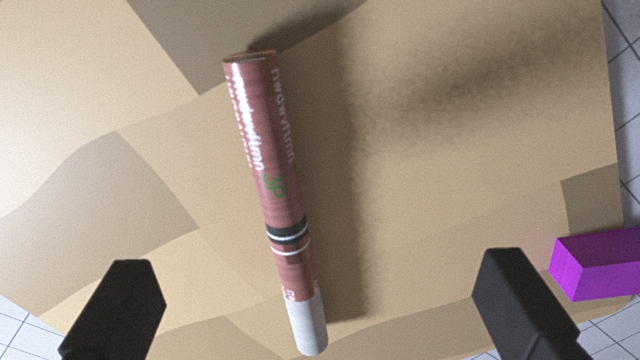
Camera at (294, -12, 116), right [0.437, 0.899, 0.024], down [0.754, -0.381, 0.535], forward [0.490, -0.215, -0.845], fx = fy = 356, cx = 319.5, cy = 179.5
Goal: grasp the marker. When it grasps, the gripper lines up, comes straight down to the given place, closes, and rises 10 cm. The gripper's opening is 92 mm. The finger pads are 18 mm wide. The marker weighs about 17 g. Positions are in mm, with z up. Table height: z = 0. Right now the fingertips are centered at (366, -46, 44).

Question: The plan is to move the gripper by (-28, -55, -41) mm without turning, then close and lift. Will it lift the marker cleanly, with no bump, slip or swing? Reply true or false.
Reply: false

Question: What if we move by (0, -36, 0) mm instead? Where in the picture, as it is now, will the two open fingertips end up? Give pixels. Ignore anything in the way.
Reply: (66, 320) and (362, 310)

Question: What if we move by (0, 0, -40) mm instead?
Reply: (197, 201) and (435, 194)

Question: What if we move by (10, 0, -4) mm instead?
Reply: (184, 292) and (478, 283)

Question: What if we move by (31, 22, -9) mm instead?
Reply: (281, 298) and (550, 289)
